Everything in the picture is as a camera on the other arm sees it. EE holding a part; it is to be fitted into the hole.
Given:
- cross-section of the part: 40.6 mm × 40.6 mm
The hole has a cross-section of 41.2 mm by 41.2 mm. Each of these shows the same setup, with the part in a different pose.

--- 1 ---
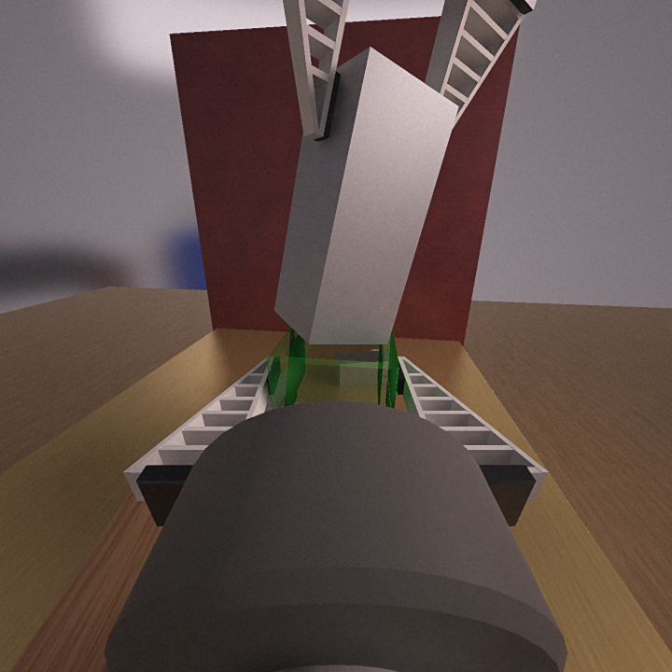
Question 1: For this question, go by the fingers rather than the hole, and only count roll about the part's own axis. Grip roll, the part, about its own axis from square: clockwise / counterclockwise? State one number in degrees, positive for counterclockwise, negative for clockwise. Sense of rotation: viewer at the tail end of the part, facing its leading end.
0

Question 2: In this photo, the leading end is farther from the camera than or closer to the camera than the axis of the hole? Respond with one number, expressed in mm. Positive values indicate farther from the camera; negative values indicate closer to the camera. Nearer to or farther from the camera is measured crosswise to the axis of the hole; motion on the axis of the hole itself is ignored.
2.9

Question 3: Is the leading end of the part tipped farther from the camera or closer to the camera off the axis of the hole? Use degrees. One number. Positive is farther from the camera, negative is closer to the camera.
-2

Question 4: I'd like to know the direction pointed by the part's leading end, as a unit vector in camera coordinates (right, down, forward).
[-0.22, 0.92, 0.32]

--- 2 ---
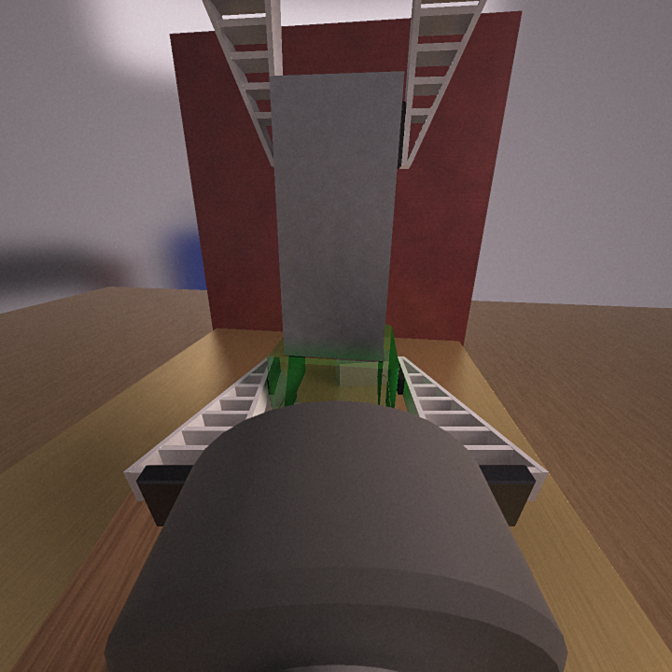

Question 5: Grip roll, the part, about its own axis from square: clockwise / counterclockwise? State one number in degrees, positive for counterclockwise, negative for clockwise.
0

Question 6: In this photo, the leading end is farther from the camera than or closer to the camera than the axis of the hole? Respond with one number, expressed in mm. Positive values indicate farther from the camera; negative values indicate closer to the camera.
0.0

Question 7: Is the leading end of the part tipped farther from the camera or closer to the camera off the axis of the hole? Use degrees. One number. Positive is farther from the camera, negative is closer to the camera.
0

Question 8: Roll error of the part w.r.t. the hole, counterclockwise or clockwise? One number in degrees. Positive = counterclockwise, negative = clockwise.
0

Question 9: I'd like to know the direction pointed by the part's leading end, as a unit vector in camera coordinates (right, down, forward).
[-0.01, 0.93, 0.36]

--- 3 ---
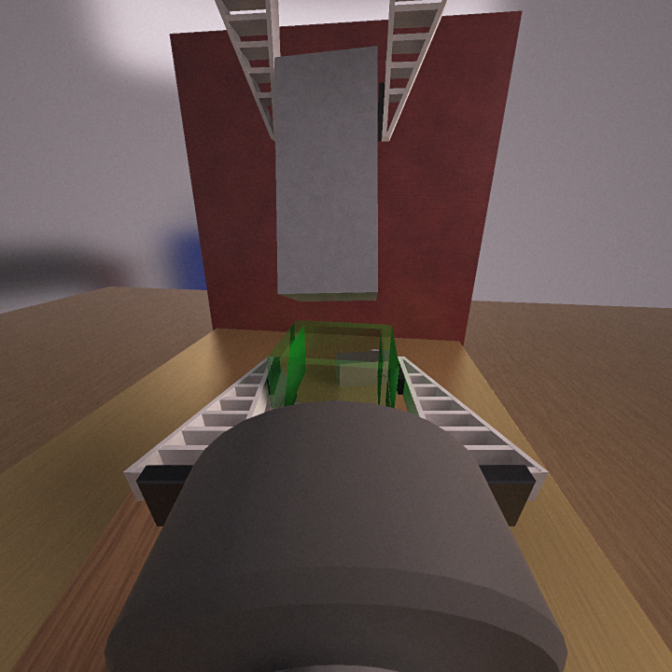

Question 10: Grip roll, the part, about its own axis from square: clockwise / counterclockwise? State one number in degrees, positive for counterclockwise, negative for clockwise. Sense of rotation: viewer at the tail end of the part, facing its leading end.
-1

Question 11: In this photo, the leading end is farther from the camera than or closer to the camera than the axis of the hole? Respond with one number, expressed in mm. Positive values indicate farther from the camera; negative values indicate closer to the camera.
5.8

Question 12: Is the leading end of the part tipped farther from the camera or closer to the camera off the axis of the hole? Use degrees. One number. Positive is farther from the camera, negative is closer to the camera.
-19

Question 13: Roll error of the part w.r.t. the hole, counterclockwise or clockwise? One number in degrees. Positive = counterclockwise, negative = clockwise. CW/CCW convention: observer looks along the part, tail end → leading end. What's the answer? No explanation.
0

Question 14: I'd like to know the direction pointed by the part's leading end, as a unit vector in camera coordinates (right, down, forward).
[0.01, 1.00, 0.04]

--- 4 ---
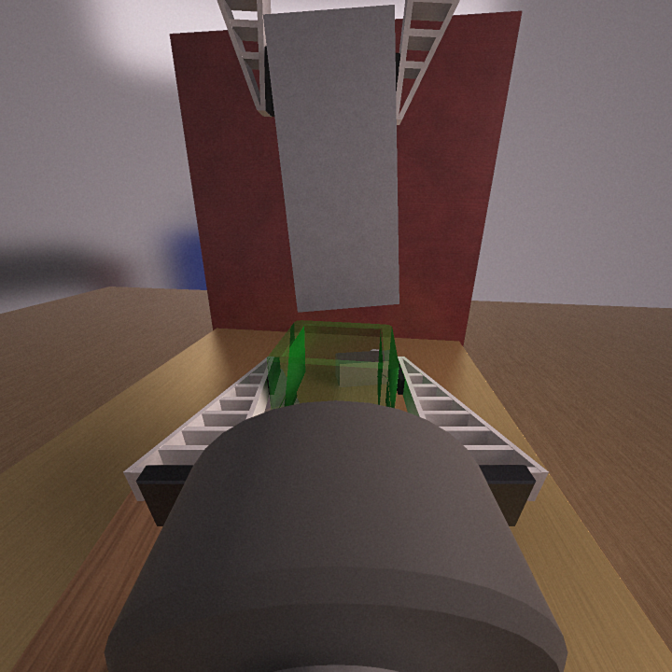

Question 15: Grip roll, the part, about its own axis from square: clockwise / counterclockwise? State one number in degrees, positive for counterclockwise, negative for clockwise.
5

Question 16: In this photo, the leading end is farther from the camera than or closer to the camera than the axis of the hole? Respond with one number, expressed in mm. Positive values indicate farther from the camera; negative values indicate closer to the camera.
3.8

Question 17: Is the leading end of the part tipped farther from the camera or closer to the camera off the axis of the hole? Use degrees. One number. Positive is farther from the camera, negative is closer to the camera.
-4

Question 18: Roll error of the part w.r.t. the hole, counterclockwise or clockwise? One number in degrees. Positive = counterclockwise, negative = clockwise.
8

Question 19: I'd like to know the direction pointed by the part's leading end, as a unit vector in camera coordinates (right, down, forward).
[0.08, 0.95, 0.29]

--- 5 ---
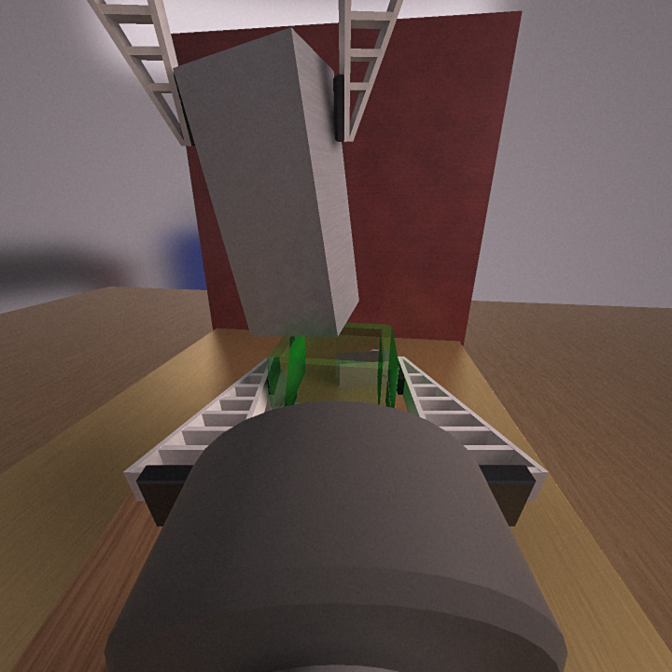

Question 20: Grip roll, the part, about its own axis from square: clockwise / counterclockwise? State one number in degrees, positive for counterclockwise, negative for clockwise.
-26

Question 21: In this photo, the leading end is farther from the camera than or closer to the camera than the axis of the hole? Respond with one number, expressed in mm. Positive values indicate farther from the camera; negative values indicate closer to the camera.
7.0

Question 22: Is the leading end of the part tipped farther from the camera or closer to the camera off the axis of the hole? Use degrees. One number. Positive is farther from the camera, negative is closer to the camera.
4

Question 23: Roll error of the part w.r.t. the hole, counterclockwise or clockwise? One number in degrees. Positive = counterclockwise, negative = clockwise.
-10

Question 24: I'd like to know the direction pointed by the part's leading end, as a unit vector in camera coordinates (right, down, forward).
[0.14, 0.89, 0.43]

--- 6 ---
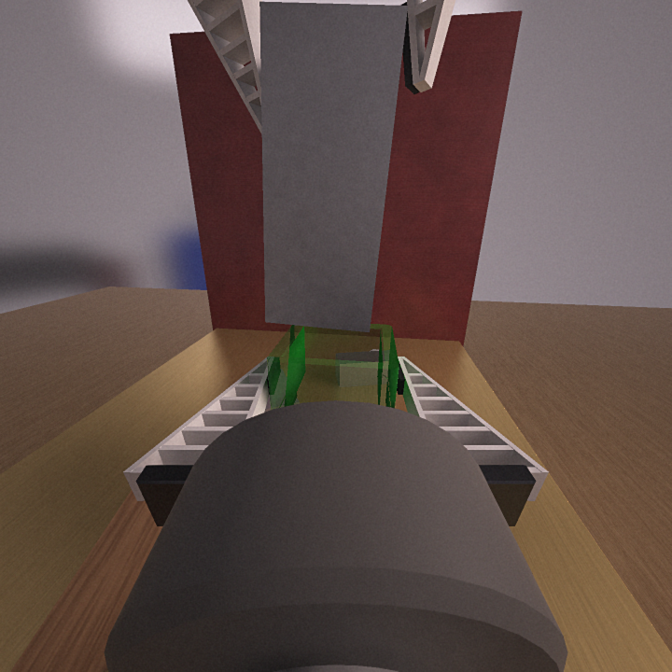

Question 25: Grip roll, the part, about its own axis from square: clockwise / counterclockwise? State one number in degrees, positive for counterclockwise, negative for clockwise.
24

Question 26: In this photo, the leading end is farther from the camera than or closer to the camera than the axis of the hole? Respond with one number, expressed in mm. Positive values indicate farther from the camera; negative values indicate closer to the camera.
-2.5

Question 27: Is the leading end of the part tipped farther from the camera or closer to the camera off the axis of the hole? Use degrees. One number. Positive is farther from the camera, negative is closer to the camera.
0

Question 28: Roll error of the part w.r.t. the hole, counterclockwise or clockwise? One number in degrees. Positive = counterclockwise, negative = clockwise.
1

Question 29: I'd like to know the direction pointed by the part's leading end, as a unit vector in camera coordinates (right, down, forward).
[-0.07, 0.93, 0.37]

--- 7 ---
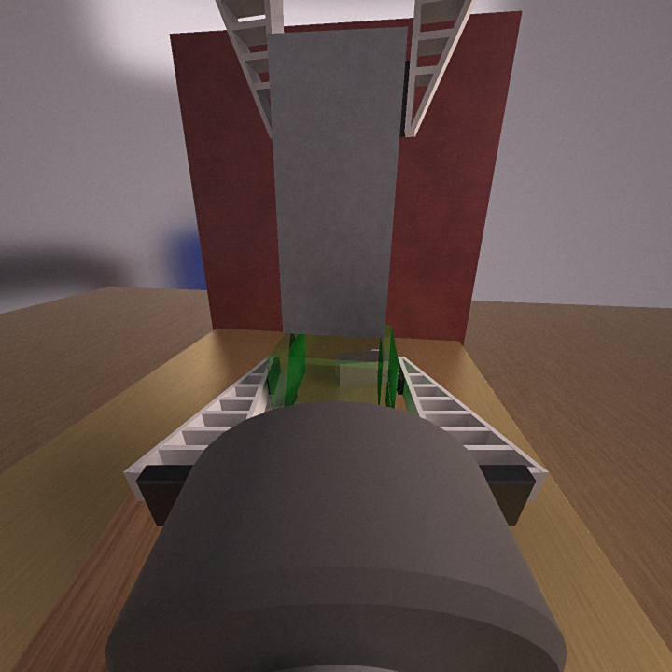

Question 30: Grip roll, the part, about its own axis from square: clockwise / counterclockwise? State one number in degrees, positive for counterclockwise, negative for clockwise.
8

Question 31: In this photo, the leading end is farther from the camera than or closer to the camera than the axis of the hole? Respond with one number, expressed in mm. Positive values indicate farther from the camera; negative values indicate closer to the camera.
-0.1

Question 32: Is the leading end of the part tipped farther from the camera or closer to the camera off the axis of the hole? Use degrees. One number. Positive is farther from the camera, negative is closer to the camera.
0

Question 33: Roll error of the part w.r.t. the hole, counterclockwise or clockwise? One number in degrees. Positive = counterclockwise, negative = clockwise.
0

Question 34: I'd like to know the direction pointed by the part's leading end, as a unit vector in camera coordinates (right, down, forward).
[-0.01, 0.93, 0.36]

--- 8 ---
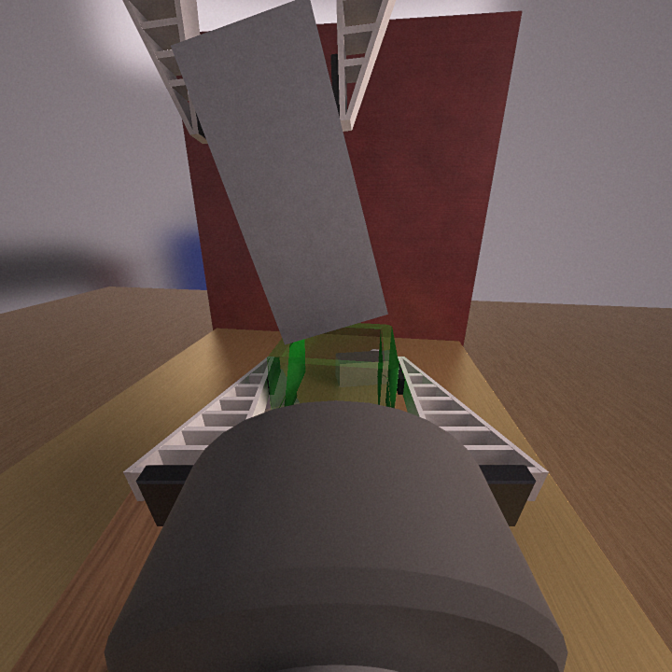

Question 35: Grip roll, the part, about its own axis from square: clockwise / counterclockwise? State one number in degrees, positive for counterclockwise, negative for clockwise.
9

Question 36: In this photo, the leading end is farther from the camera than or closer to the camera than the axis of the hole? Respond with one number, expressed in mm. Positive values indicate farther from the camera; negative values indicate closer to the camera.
-5.4

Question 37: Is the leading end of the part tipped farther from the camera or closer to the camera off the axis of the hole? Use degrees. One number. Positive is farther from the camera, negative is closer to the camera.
-1

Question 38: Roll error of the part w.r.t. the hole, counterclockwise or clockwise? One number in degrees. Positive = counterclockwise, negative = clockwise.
9

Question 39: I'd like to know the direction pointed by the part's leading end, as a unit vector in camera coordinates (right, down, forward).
[0.29, 0.90, 0.32]
